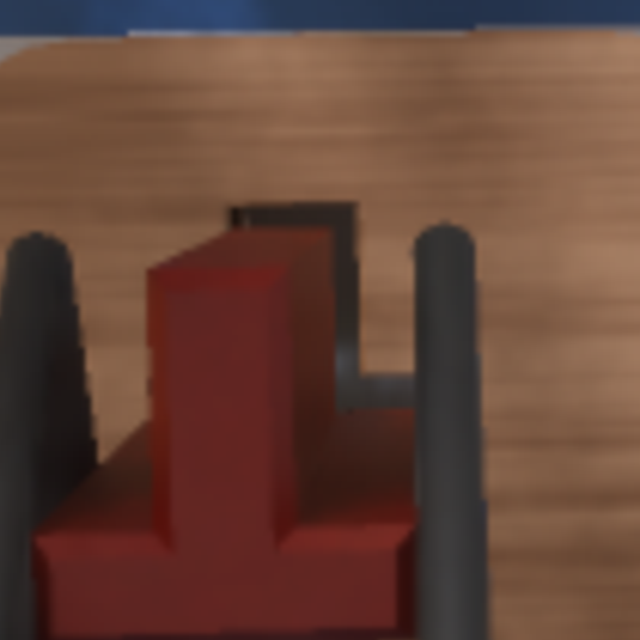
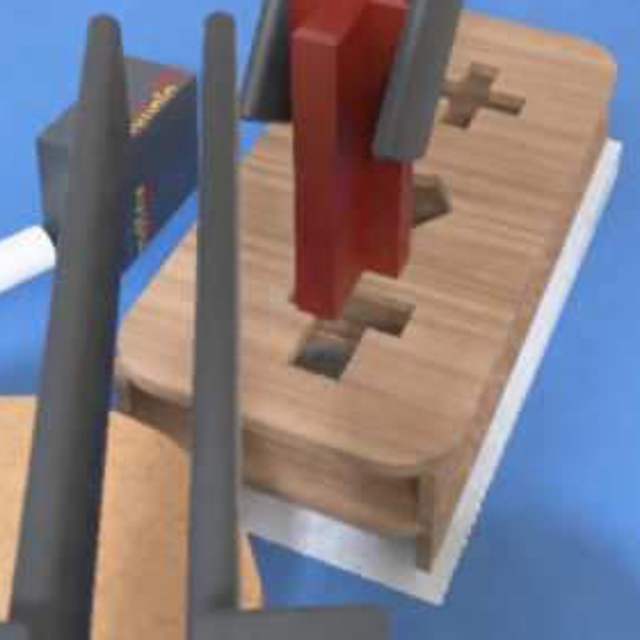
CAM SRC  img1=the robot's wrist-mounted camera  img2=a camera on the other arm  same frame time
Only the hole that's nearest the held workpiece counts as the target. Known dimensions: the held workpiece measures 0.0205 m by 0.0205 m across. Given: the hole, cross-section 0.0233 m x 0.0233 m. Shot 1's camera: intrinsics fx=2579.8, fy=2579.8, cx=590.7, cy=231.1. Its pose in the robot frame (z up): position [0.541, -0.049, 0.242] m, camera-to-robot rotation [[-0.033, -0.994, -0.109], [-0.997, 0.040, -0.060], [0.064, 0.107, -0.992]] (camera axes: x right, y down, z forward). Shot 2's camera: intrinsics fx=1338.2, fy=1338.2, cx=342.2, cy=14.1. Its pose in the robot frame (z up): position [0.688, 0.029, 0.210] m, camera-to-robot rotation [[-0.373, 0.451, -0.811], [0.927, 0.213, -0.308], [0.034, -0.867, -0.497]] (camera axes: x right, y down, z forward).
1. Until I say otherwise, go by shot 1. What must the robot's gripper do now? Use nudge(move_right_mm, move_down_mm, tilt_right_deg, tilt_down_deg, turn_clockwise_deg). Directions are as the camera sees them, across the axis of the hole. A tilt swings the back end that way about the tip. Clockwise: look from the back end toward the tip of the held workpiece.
nudge(0.1, 0.0, 0, 0, 0)

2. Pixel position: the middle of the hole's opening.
(295, 349)

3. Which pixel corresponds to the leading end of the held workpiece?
(286, 360)

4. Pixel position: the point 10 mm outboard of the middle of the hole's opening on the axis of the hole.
(288, 359)

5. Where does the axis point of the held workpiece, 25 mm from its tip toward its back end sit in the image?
(265, 393)

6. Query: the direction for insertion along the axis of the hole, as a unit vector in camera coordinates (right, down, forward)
[-0.06, -0.03, 1.00]

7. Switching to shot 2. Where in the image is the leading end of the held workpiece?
(337, 282)

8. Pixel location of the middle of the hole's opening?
(337, 327)

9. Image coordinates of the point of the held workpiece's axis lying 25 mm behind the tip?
(338, 178)

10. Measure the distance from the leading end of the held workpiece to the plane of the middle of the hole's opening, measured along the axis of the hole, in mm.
11.7

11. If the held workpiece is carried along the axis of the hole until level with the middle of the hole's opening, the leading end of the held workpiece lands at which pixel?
(337, 327)

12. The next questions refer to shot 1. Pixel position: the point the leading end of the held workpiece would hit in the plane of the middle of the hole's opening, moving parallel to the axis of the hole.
(294, 349)

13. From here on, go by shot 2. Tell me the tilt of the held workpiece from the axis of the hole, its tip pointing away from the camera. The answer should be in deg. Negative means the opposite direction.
0
